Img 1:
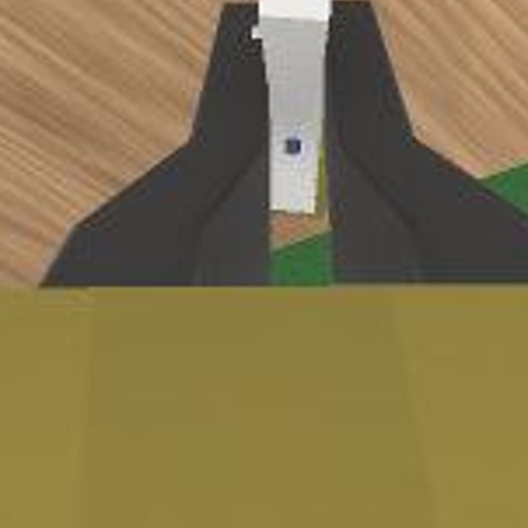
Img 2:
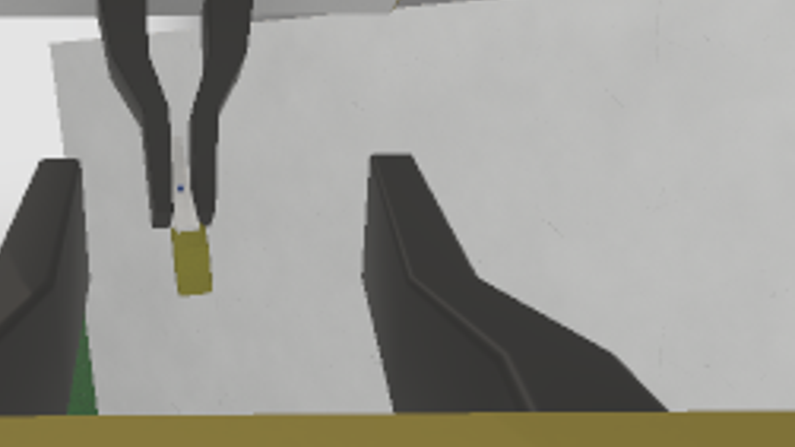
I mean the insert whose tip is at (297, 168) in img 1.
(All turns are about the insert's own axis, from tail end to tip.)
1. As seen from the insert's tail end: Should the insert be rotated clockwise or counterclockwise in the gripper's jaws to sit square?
counterclockwise
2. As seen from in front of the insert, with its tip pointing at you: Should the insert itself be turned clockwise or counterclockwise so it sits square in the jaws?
clockwise
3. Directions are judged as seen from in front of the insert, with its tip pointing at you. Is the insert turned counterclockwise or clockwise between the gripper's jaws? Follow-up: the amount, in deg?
counterclockwise, 6°
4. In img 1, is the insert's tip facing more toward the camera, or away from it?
away
